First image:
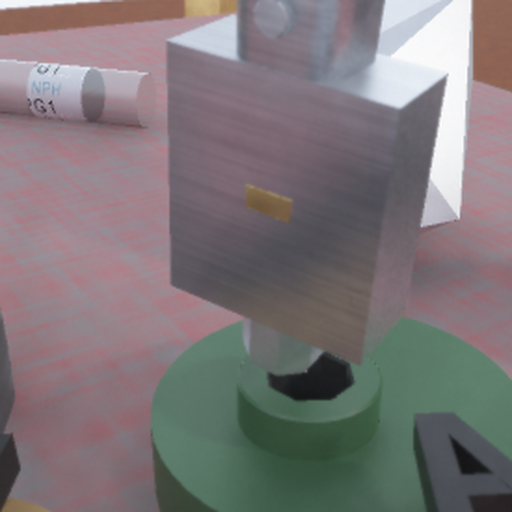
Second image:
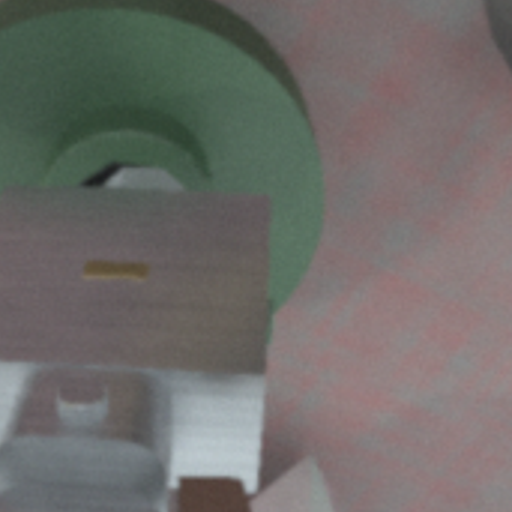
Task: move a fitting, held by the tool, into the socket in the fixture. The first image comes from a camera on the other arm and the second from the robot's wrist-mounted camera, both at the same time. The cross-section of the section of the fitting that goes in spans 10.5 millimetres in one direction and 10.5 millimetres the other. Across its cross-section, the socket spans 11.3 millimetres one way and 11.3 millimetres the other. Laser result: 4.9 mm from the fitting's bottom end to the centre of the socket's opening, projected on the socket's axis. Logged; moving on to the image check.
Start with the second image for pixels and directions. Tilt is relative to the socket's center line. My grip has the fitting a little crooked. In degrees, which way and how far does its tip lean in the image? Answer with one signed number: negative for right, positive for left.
-6°
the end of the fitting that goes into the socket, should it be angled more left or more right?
left
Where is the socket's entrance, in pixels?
(126, 207)
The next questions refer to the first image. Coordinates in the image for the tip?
(282, 352)
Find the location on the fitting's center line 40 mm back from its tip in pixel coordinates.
(305, 70)
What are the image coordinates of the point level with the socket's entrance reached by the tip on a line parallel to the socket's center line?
(282, 381)
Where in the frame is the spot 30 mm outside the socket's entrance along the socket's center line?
(317, 176)
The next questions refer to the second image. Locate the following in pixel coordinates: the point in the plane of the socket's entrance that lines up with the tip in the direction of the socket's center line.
(146, 181)
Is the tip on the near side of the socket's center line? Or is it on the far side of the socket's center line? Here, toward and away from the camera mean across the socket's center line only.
Near side
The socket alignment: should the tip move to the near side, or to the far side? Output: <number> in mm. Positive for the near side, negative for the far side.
-3.7
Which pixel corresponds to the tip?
(145, 202)
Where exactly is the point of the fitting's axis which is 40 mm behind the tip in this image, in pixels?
(98, 414)
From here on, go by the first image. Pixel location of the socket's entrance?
(310, 374)
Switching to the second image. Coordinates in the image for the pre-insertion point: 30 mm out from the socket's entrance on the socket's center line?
(119, 363)
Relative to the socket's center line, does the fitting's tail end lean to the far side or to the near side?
Near side
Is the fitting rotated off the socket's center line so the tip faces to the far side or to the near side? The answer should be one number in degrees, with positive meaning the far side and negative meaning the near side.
4
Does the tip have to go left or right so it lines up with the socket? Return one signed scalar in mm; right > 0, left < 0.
-2.3
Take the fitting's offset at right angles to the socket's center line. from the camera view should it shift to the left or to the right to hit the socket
to the left
